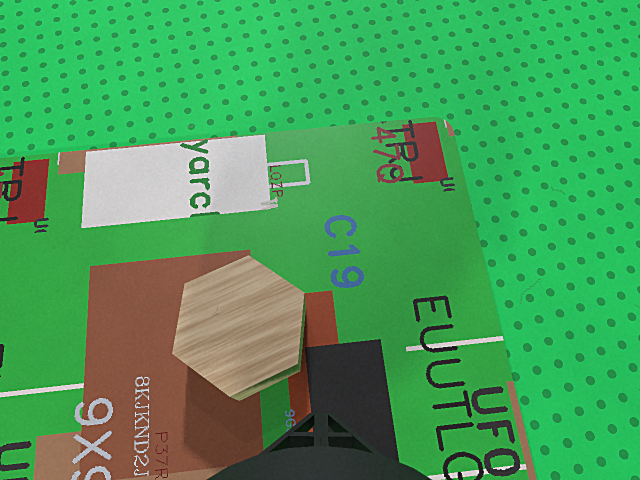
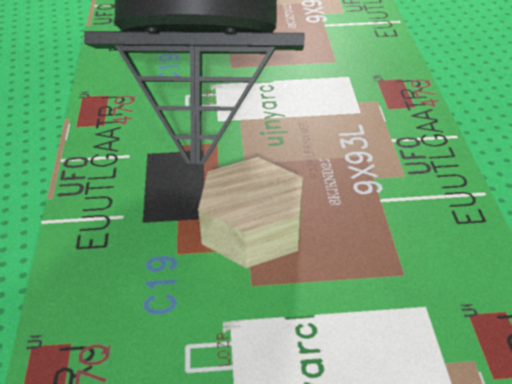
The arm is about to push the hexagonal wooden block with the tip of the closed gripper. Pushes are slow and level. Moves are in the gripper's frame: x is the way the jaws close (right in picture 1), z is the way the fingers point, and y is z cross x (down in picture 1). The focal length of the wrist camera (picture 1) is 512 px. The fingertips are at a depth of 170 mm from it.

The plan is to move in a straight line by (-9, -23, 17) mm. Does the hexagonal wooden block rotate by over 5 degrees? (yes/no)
yes

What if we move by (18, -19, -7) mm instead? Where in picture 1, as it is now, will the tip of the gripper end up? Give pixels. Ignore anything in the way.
(381, 378)

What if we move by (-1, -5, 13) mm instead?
(319, 384)
